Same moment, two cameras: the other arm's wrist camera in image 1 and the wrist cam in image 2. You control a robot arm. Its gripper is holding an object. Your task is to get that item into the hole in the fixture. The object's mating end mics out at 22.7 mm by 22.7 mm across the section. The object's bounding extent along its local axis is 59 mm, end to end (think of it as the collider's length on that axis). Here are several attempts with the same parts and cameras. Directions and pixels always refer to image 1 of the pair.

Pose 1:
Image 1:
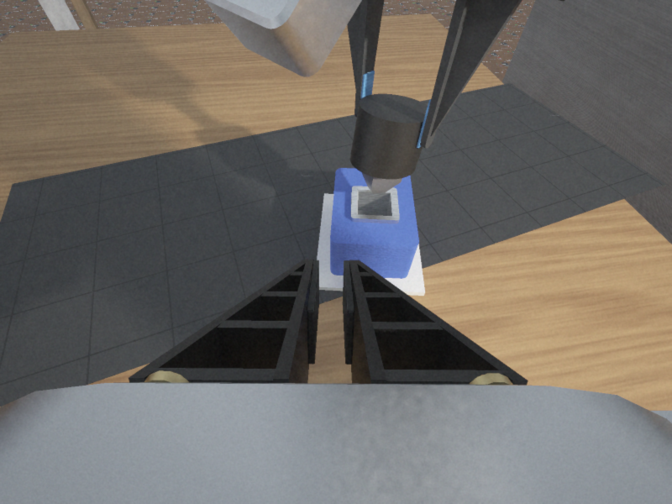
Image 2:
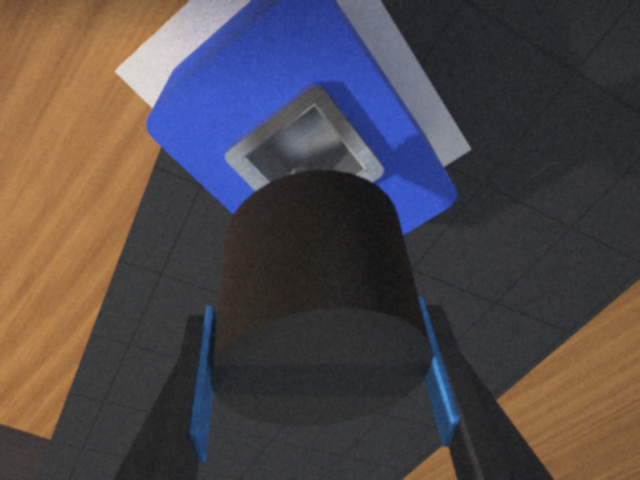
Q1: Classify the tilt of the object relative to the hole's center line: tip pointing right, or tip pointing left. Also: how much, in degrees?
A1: 5° left

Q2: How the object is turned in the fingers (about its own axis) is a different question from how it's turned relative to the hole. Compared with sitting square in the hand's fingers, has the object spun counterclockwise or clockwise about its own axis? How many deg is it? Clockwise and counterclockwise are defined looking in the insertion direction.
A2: 31° clockwise

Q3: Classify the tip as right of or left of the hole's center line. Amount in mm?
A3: 0.4 mm left

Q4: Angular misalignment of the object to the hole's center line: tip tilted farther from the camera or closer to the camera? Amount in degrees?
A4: 7° closer
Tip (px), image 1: (376, 188)
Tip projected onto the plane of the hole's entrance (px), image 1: (374, 203)
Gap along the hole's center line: 14.2 mm

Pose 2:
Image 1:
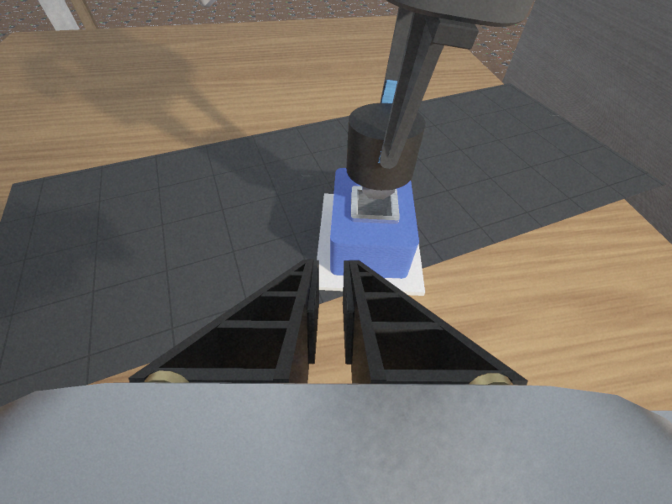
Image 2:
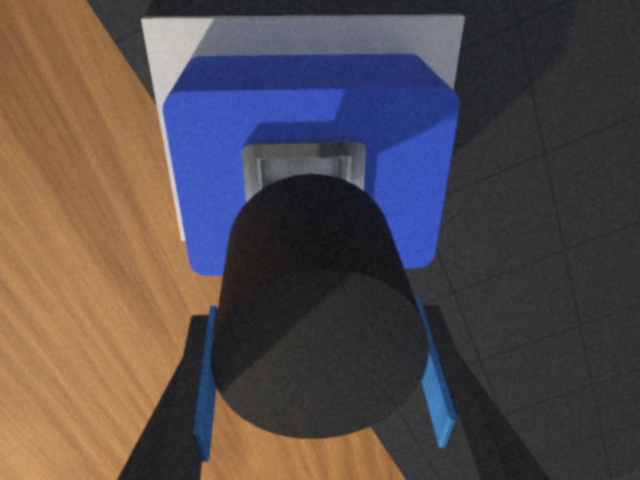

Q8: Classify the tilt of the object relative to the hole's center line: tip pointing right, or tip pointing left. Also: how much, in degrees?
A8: 0°

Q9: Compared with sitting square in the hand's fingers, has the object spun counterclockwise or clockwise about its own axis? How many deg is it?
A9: 0°

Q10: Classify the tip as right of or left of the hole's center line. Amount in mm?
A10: 0.0 mm

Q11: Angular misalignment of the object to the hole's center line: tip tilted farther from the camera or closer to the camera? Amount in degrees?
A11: 0°
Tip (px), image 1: (376, 194)
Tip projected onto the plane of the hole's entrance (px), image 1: (374, 202)
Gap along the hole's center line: 8.4 mm

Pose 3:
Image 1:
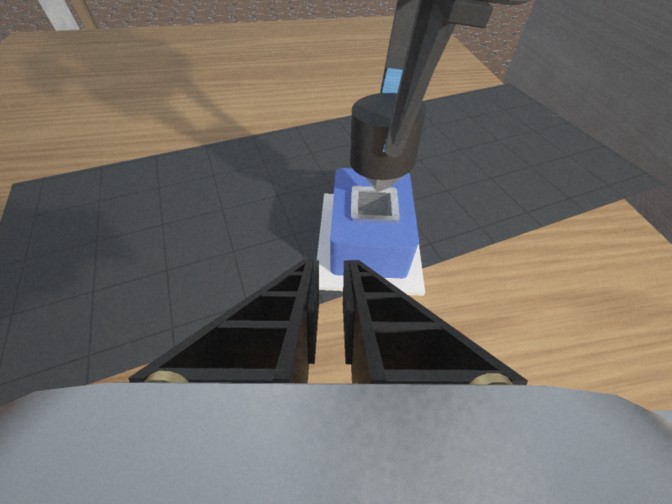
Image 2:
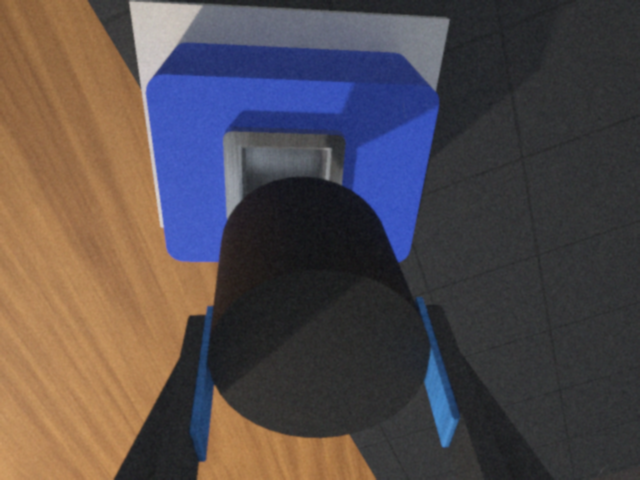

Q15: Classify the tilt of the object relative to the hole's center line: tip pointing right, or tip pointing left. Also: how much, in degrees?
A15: 1° right

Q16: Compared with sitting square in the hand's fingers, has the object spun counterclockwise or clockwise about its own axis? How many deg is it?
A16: 27° counterclockwise

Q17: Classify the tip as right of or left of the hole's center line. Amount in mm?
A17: 1.5 mm right

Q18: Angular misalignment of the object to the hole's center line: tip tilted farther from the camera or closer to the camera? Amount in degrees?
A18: 2° closer
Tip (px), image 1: (379, 186)
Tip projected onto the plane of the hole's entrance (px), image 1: (377, 198)
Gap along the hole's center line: 12.3 mm

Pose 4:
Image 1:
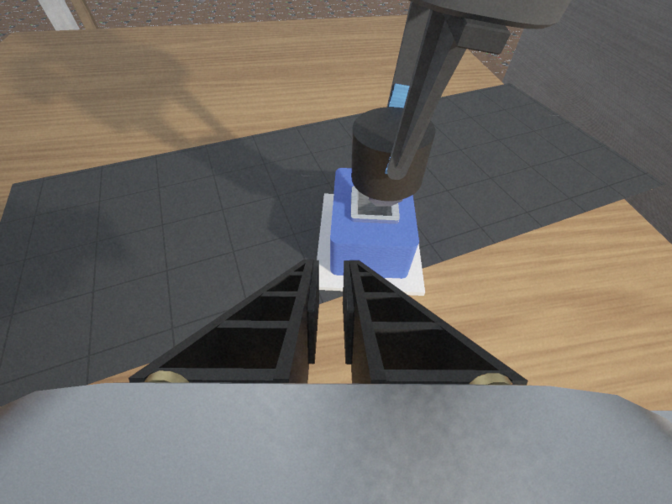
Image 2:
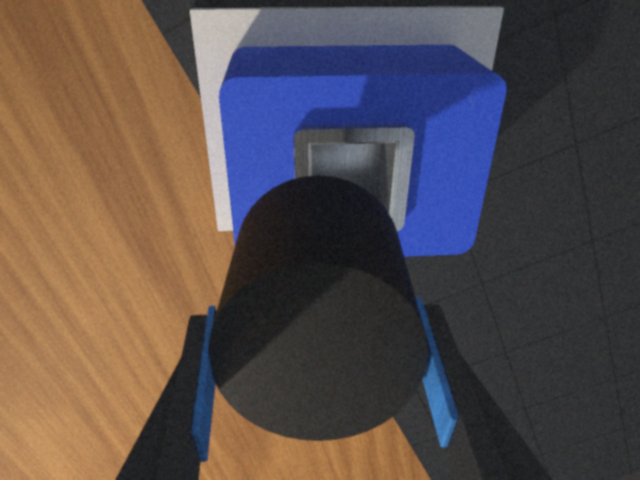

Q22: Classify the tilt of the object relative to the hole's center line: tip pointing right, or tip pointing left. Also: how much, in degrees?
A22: 1° right

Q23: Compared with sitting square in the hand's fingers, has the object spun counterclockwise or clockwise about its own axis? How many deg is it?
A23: 0°

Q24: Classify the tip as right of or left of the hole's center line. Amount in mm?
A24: 5.9 mm right

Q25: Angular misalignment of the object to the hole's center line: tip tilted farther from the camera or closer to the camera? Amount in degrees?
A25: 4° farther
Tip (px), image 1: (383, 200)
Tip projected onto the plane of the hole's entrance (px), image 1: (380, 213)
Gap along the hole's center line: 13.0 mm
